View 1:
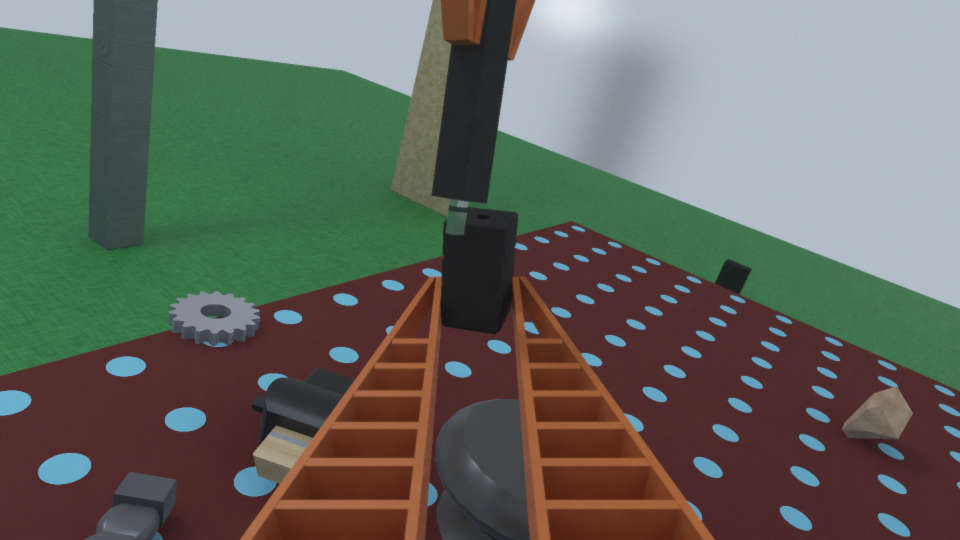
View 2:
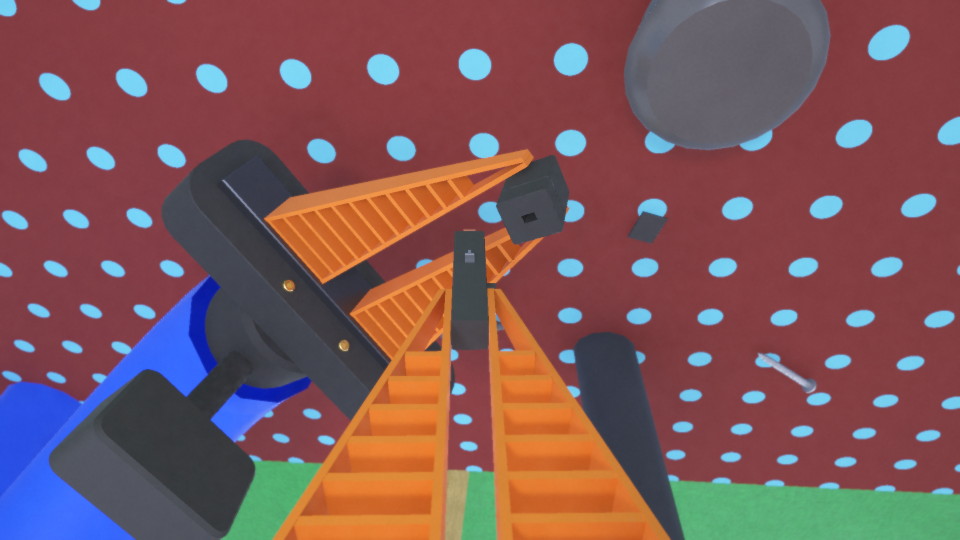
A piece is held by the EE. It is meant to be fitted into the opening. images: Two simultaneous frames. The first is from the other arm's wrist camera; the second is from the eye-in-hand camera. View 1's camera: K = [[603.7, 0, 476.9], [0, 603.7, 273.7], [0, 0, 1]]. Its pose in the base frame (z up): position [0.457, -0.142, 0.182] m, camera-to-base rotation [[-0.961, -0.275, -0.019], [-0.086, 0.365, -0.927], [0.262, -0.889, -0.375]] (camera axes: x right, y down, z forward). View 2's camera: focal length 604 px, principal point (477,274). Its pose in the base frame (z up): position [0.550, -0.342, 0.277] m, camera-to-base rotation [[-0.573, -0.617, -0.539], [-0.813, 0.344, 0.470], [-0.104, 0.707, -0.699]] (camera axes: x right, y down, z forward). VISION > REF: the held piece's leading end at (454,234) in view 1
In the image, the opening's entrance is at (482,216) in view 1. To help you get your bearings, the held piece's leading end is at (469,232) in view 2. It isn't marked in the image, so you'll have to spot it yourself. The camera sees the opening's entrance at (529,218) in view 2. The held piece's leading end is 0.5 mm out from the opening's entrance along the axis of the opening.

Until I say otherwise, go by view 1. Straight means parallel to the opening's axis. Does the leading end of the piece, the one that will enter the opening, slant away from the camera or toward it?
toward

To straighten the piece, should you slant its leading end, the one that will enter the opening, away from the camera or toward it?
away

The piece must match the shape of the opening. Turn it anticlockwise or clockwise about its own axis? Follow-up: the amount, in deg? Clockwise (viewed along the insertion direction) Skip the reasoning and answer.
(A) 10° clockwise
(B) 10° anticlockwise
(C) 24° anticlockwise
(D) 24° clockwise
C

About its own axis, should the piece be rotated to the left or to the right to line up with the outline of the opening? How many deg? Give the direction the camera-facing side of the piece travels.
24° right

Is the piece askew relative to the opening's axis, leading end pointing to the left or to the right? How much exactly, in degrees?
5° left

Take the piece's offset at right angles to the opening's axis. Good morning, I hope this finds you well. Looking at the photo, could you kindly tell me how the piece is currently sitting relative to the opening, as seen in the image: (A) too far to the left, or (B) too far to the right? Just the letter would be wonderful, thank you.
A

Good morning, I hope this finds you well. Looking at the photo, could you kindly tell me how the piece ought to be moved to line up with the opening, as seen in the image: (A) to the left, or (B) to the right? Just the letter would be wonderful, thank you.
B

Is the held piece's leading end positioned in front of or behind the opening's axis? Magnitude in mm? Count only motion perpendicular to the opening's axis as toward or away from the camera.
17.9 mm in front

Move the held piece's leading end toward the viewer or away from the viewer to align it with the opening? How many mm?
17.9 mm away
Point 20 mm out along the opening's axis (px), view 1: (487,128)
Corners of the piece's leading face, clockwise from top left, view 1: (445,233), (456,233), (463,235), (453,234)
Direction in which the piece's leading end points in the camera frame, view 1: [-0.14, 0.98, 0.14]
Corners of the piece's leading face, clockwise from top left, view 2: (463,229), (475,229), (475,235), (463,235)
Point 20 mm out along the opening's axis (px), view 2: (519,254)
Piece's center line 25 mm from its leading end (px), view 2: (469,275)
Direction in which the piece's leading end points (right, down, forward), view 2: [-0.01, -0.52, 0.86]
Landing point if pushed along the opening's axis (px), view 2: (469,231)
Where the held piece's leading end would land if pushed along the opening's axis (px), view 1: (454,236)
